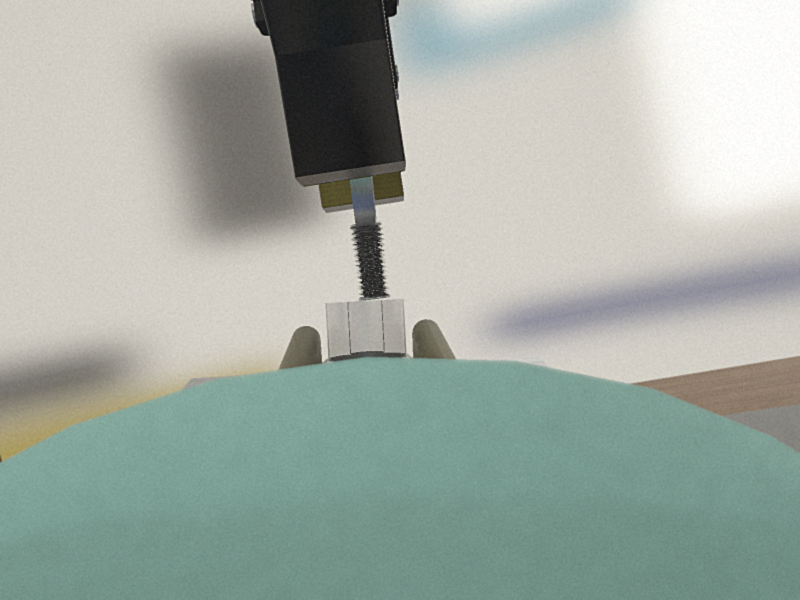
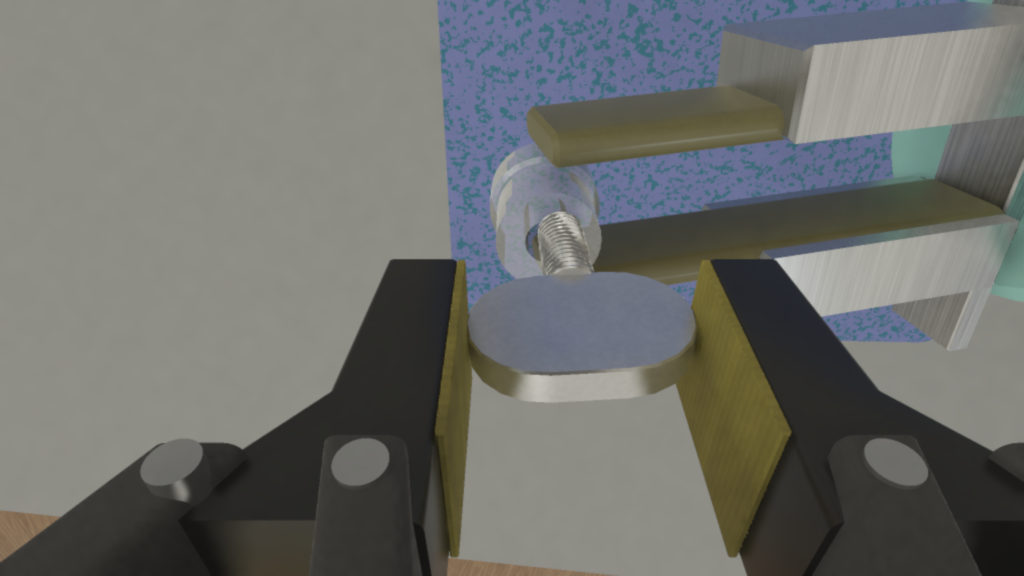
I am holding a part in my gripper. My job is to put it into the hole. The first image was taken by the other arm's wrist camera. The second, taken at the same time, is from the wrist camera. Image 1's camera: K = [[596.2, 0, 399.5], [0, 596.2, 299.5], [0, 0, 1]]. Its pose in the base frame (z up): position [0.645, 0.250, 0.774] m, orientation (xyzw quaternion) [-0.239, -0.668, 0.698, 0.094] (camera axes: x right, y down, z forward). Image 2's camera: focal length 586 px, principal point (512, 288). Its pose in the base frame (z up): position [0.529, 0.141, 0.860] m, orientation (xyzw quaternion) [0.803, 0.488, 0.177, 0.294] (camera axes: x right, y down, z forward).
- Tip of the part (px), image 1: (374, 298)
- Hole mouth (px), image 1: (364, 300)
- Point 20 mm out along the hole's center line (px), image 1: (360, 217)
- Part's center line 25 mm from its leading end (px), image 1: (362, 193)
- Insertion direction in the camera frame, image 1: [0.05, 1.00, 0.01]
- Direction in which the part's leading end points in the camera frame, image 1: [0.11, 0.99, 0.04]
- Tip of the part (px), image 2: (559, 230)
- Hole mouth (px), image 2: (548, 242)
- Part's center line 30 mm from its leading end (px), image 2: (581, 340)
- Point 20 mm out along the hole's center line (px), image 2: (555, 302)
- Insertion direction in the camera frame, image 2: [0.00, -0.52, 0.86]
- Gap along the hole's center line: 0.4 mm
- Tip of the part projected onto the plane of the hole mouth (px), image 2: (559, 229)
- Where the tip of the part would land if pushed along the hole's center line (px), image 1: (374, 300)
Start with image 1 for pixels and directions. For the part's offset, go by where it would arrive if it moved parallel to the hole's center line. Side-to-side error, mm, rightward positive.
2.4 mm
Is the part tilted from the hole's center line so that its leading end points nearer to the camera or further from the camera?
Further
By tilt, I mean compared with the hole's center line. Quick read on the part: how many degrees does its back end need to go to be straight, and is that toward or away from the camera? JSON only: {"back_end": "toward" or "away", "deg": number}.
{"back_end": "away", "deg": 2}
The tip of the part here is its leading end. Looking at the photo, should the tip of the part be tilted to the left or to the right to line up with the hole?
To the left.
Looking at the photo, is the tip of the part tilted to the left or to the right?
To the right.
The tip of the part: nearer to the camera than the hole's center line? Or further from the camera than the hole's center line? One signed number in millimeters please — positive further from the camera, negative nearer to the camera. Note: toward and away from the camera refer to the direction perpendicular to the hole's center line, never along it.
-2.0
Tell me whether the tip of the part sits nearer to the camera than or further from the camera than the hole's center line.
Nearer
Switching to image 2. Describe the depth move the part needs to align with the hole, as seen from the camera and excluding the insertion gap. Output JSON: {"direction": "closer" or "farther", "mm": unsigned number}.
{"direction": "farther", "mm": 2.2}
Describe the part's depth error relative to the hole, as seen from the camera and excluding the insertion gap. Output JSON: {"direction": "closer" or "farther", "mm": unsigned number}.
{"direction": "closer", "mm": 2.2}
